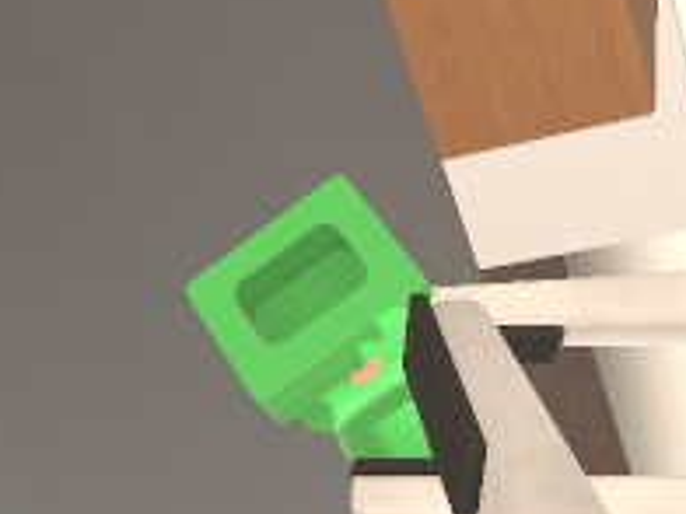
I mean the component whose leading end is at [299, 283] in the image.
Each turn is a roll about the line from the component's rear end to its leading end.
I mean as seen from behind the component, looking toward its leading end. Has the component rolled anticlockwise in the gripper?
No
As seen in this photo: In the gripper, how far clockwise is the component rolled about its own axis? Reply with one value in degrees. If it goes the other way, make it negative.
-29.7
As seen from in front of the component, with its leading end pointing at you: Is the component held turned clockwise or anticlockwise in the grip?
Anticlockwise
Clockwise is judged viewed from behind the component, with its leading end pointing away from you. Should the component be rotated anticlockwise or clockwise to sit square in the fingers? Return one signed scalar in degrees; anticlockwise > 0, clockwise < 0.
29.7
